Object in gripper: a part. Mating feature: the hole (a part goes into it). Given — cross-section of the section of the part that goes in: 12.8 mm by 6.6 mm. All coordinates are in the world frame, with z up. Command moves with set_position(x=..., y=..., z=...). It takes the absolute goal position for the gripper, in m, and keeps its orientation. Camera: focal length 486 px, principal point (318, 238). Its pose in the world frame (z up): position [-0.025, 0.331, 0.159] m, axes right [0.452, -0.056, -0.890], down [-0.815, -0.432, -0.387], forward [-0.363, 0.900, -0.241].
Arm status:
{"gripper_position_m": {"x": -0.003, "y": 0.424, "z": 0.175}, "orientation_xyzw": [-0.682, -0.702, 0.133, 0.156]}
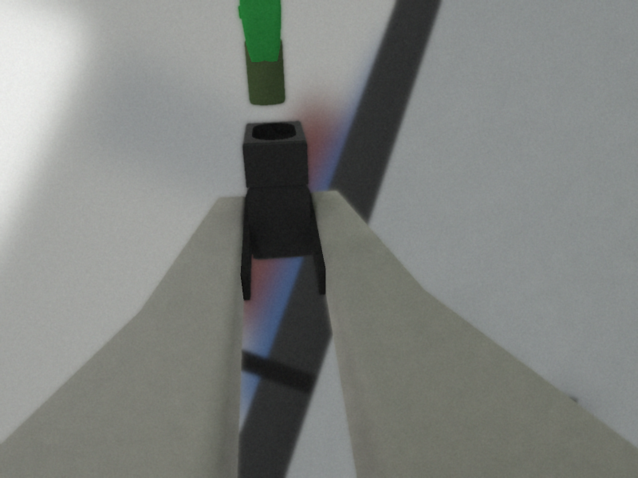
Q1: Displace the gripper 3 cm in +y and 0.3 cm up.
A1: set_position(x=-0.003, y=0.454, z=0.178)
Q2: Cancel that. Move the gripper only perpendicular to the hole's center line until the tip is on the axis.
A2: set_position(x=-0.003, y=0.426, z=0.174)
